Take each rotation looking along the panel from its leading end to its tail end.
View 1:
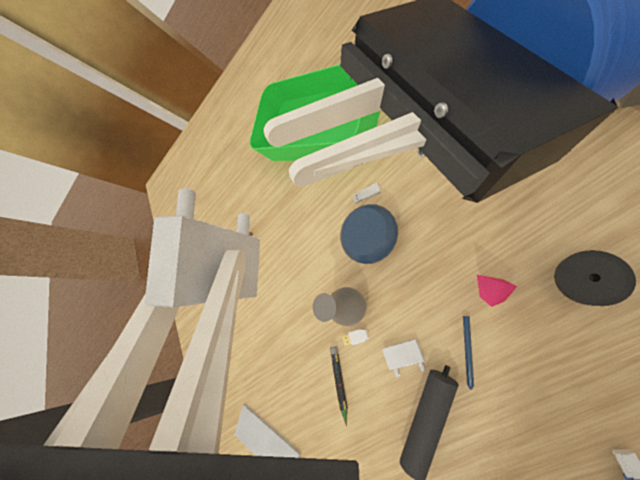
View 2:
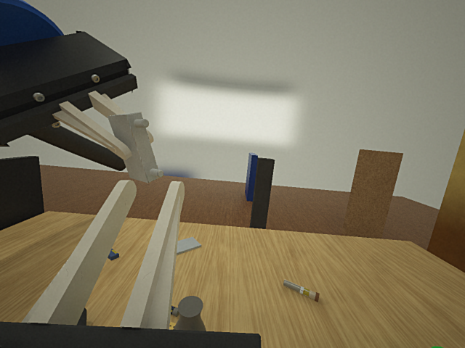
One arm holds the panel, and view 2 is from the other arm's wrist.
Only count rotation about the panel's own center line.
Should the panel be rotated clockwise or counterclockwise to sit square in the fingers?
Counterclockwise
